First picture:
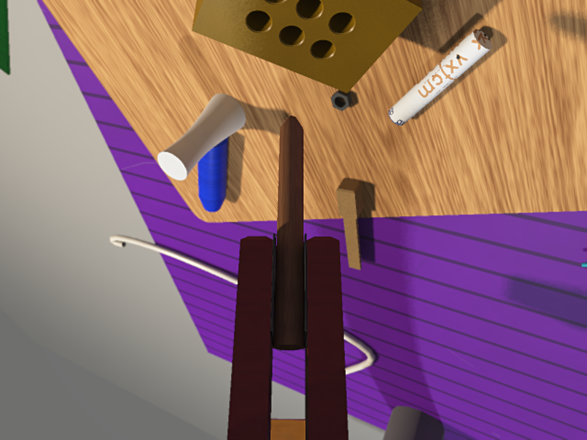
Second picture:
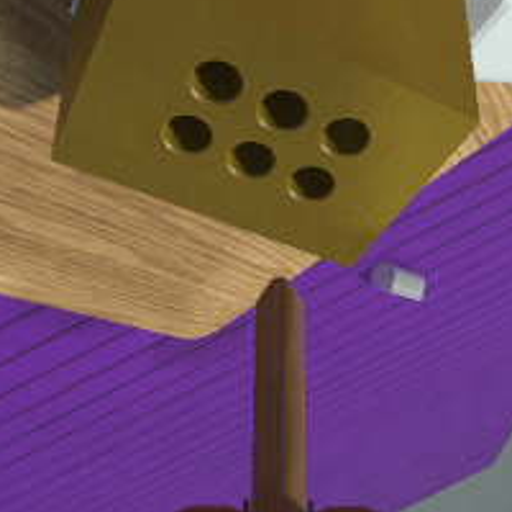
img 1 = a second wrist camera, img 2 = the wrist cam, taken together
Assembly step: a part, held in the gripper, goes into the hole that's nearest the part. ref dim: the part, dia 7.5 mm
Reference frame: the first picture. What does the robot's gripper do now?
It's lined up and straight, so guide it straight in.

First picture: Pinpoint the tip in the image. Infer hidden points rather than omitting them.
(291, 119)

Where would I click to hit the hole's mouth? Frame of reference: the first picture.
(291, 36)

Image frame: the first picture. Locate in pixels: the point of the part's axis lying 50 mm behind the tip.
(289, 265)

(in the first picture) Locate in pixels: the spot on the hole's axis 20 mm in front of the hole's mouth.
(291, 77)

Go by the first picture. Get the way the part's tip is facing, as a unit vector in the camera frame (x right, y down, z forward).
[0.01, -0.89, 0.46]

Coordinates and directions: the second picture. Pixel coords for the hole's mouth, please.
(282, 112)

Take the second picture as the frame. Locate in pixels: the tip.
(279, 283)

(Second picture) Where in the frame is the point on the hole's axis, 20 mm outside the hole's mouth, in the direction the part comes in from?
(281, 196)

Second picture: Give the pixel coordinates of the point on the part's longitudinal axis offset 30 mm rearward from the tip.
(278, 449)

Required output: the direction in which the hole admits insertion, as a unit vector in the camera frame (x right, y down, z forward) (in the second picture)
[0.00, -0.89, 0.46]

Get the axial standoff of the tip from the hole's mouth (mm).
38.0 mm

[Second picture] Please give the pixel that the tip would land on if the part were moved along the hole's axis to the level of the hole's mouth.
(281, 112)

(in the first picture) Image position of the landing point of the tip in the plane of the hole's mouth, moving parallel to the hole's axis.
(292, 36)
